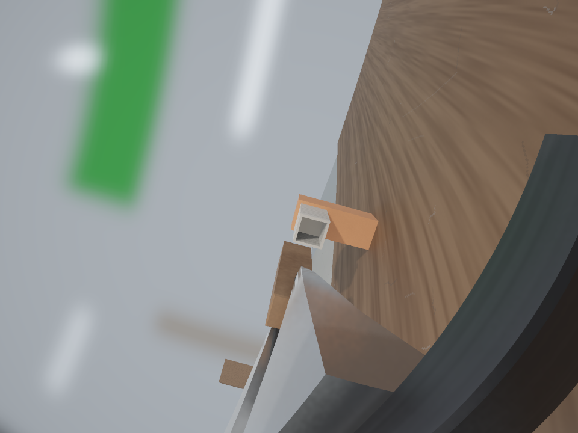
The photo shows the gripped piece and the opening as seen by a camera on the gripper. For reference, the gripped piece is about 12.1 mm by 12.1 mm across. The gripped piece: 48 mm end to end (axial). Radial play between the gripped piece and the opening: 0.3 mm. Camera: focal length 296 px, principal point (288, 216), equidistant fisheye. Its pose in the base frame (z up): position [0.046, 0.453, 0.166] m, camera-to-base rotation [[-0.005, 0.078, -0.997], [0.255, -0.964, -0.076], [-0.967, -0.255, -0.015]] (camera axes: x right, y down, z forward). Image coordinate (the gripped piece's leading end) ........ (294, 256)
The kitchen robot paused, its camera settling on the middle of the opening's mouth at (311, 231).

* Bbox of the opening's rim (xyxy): [295, 216, 327, 246]
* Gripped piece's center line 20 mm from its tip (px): (292, 275)
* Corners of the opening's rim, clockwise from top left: (302, 216), (327, 223), (319, 246), (295, 240)
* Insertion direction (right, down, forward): [0.05, -0.25, 0.97]
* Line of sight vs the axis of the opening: 17 degrees
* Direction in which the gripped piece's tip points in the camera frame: [0.05, -0.25, 0.97]
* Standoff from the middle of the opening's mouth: 0.0184 m
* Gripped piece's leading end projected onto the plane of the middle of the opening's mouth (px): (295, 242)

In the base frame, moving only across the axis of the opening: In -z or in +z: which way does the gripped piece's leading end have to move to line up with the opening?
-z

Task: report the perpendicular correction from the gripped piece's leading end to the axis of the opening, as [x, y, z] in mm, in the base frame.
[1.3, 7.4, -6.2]

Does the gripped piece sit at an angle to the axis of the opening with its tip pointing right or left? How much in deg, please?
0 degrees

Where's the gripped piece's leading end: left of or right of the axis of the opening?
Left

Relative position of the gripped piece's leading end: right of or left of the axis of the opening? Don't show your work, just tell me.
Left

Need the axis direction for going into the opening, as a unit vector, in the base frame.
[-0.98, 0.18, 0.00]

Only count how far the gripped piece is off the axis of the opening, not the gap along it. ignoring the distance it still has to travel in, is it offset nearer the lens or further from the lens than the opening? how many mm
further from the lens, 5.7 mm

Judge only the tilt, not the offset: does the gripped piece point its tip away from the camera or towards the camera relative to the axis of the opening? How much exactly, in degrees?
0 degrees

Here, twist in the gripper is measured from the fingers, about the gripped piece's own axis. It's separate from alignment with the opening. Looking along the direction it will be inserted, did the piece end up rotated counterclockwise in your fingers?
Yes

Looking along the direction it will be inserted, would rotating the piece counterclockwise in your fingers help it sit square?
No
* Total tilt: 0 degrees
